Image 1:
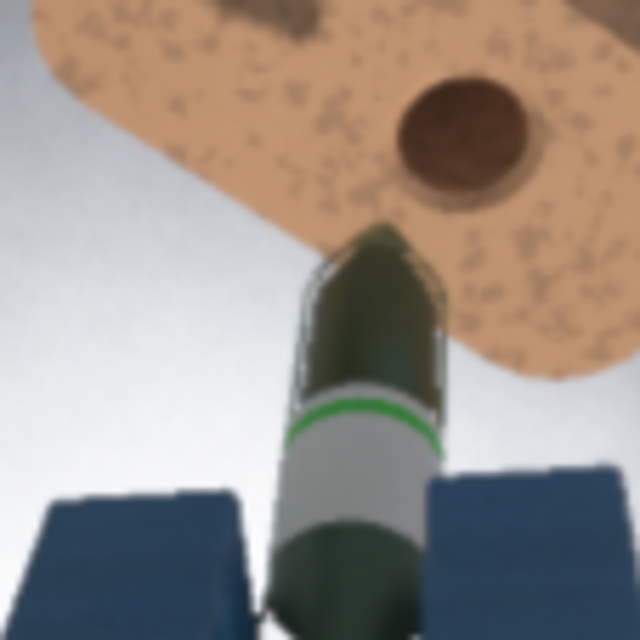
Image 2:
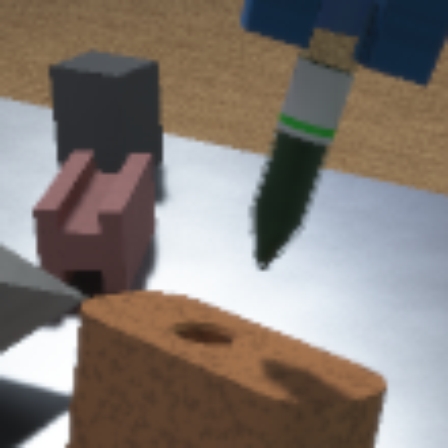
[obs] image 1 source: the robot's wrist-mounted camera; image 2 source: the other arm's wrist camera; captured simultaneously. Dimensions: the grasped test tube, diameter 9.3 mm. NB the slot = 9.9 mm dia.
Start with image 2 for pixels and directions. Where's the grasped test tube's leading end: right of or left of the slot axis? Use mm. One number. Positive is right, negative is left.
7.6
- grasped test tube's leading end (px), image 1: (381, 235)
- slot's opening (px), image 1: (465, 141)
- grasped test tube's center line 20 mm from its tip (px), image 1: (366, 420)
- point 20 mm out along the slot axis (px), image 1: (511, 290)
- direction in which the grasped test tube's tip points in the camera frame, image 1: [0.01, -0.38, 0.92]
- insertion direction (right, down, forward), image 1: [-0.15, -0.36, 0.92]
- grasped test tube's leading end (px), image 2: (260, 267)
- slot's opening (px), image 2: (205, 333)
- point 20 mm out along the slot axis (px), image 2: (221, 219)
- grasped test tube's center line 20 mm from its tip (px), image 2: (298, 153)
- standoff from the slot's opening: 12.9 mm
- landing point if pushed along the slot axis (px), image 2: (249, 340)
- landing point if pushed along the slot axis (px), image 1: (361, 143)

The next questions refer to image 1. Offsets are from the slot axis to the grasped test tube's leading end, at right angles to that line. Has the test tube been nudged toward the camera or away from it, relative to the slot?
Toward it

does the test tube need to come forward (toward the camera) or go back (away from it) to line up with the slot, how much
back, 2.1 mm

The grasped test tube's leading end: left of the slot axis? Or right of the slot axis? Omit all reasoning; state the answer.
left

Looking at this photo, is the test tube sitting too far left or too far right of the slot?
It's sitting too far left.

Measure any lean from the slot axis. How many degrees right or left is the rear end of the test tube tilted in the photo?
9.0° left.

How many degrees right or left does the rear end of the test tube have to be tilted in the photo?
9.0° right.
